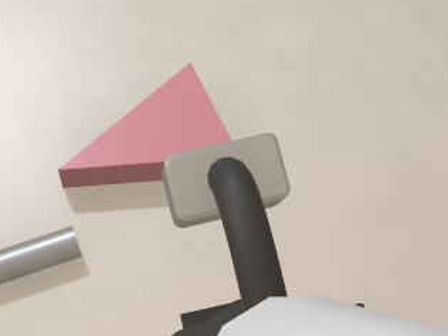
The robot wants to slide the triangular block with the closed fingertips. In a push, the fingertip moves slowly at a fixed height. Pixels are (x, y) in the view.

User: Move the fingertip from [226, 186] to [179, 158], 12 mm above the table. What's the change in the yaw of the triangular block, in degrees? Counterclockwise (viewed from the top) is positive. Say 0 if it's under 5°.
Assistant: 8
